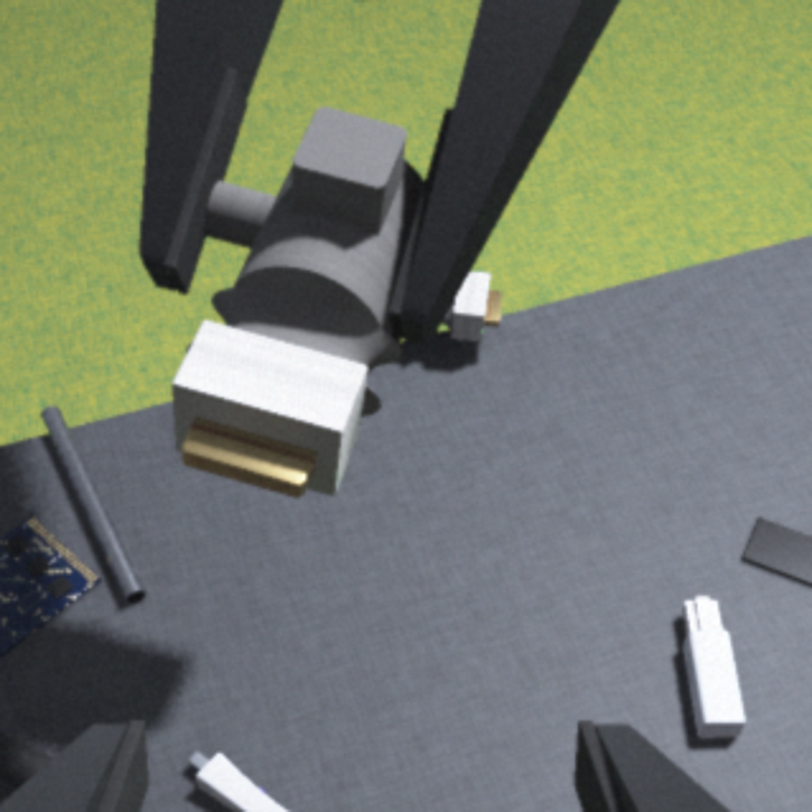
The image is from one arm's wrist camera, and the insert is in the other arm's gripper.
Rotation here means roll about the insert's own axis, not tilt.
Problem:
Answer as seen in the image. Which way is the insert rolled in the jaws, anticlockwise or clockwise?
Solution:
clockwise

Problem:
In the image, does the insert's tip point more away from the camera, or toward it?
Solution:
toward

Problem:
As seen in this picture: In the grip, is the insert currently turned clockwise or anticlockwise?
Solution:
clockwise
